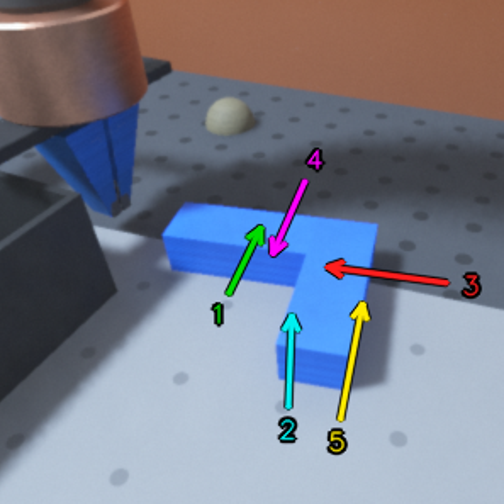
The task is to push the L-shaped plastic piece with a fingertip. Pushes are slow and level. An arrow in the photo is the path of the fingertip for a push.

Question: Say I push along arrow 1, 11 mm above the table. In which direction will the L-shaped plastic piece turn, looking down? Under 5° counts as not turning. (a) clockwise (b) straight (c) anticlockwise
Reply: a

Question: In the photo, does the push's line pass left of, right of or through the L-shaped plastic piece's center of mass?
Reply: Left of it

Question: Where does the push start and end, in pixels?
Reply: From (228, 293) to (260, 228)
